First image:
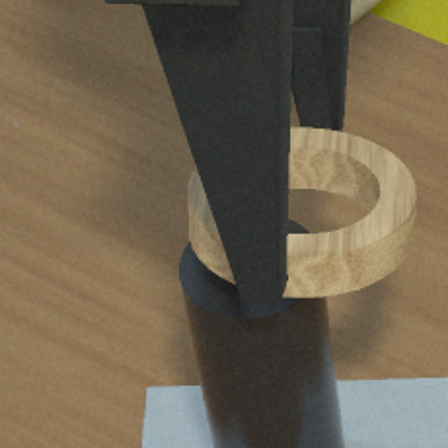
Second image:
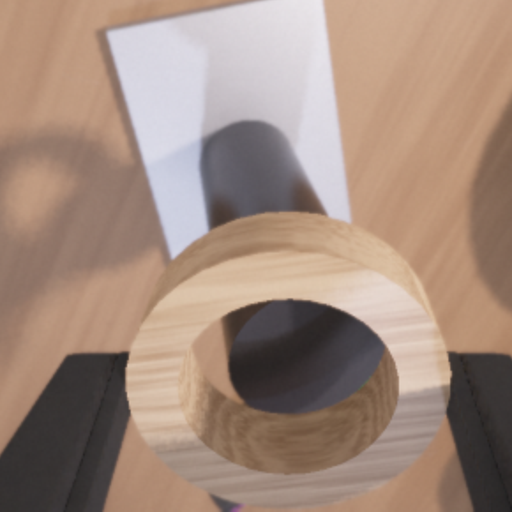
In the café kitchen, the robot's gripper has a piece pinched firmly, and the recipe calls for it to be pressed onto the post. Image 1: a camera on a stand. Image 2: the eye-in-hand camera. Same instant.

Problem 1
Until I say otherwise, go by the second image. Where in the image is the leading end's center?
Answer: (288, 337)

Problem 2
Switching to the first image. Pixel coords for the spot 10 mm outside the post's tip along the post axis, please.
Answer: (244, 226)

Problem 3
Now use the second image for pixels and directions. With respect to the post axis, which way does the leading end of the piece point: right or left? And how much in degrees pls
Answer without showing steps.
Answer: Right, 11.6°

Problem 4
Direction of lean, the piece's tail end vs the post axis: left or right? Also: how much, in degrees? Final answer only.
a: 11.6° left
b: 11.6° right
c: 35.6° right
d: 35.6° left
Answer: a

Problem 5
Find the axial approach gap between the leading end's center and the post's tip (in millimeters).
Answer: 5 mm

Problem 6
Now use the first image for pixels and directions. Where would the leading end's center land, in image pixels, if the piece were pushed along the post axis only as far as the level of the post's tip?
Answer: (304, 250)

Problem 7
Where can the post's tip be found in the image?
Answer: (250, 264)

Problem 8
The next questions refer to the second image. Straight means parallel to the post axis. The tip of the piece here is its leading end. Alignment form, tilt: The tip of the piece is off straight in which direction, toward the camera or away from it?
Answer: The tip is off straight by 6.2° away from the camera.

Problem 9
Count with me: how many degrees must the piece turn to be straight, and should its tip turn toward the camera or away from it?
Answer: 6.2 degrees, toward the camera.

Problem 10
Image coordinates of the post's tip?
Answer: (309, 354)

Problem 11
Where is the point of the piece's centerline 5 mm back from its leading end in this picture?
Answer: (288, 365)

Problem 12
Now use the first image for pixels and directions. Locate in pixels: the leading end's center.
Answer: (302, 231)

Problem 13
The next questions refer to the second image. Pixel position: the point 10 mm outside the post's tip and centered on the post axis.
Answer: (328, 411)

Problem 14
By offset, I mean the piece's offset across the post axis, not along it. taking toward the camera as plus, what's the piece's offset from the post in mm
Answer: +10 mm

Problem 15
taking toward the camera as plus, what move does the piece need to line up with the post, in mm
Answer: -10 mm

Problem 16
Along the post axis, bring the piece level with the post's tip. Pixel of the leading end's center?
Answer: (281, 312)
